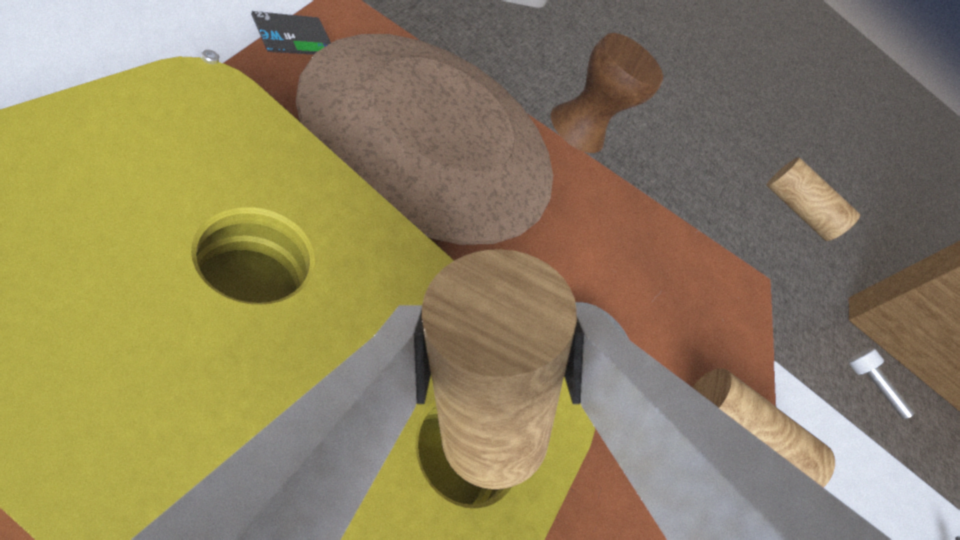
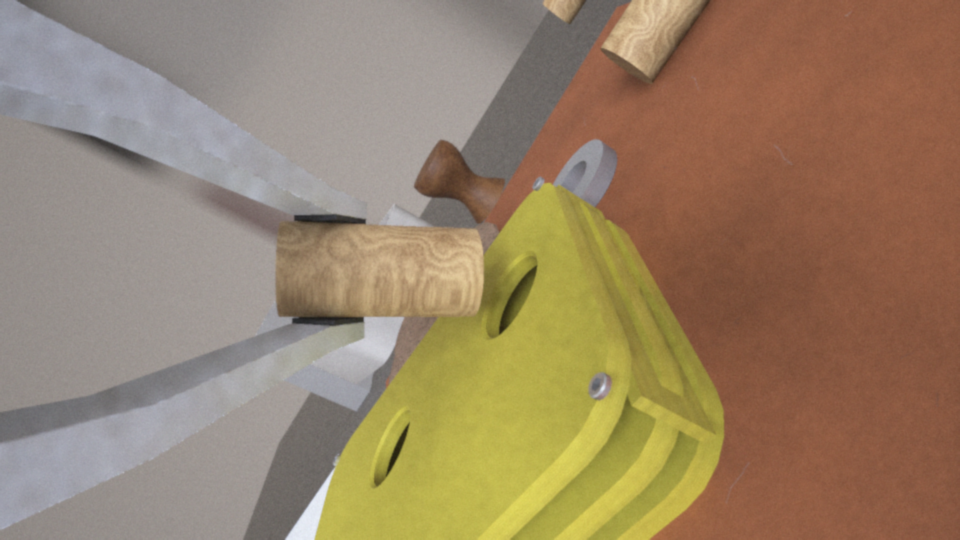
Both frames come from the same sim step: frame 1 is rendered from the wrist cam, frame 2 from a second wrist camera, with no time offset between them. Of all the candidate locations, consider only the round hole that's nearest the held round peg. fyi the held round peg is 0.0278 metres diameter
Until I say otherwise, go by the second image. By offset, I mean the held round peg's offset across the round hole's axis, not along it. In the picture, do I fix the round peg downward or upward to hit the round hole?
Fix it downward in the picture.
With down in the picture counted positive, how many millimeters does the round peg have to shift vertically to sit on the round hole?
0.8 mm
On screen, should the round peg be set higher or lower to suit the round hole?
lower
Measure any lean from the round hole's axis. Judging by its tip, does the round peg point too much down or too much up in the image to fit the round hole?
up
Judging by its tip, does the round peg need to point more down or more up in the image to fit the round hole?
down
